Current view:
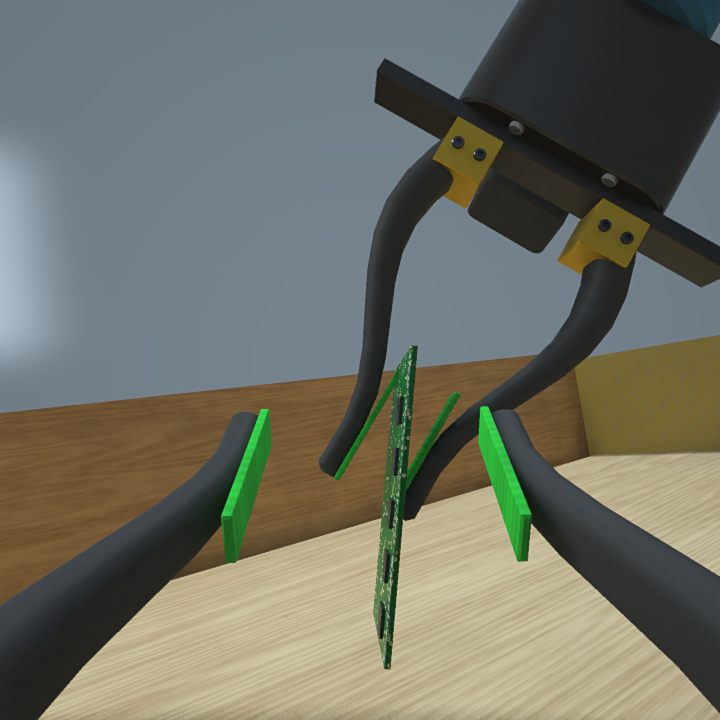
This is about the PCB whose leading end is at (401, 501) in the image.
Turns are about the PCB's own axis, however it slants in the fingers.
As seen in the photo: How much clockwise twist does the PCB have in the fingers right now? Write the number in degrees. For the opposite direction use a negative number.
-25
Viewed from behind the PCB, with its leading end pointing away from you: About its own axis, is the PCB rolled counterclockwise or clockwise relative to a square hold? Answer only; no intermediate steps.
Clockwise
